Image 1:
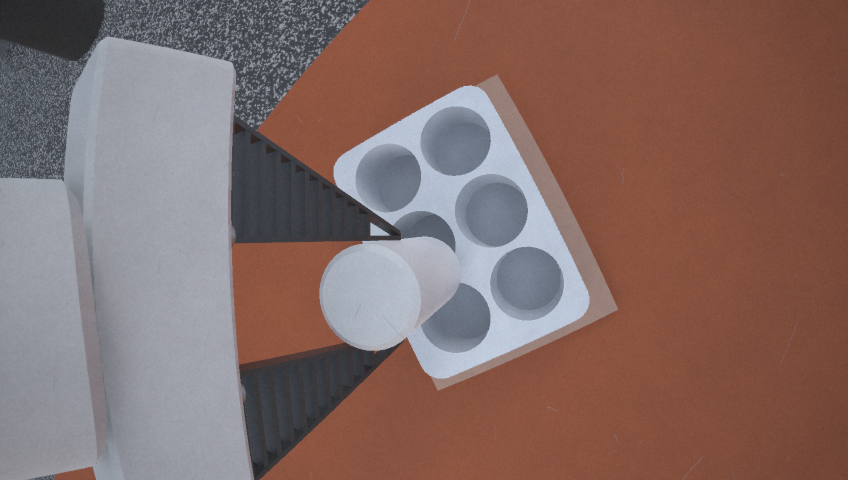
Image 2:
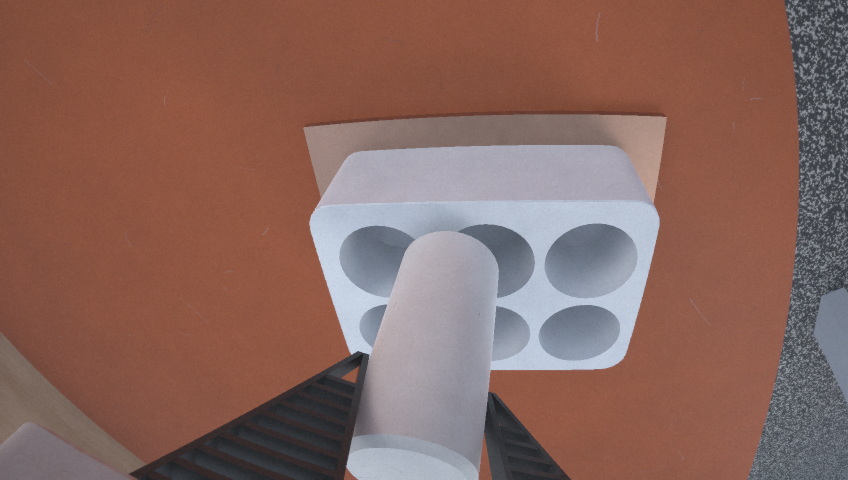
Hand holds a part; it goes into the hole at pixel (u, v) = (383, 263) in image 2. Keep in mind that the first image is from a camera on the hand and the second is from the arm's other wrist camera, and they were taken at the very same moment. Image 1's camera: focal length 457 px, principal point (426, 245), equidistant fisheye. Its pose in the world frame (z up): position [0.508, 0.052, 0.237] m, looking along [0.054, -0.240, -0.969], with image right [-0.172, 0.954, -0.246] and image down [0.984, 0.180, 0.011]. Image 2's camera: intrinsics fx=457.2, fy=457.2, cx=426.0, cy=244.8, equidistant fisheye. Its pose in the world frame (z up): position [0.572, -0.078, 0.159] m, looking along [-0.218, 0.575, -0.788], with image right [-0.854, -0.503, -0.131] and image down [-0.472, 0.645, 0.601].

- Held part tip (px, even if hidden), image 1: (425, 272)
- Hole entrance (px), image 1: (454, 317)
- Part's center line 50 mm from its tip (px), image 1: (389, 288)
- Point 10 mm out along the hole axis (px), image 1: (450, 321)
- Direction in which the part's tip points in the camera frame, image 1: [0.23, -0.05, 0.97]
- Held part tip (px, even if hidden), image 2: (450, 266)
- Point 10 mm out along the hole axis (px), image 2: (377, 283)
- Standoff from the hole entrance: 3.7 mm
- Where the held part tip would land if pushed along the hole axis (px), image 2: (451, 259)
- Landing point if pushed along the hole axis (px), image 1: (428, 271)
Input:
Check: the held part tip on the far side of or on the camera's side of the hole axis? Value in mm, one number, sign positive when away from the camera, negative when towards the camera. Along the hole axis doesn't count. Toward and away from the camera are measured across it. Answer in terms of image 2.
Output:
-8.5
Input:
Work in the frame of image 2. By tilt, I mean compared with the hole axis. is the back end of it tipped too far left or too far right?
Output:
left
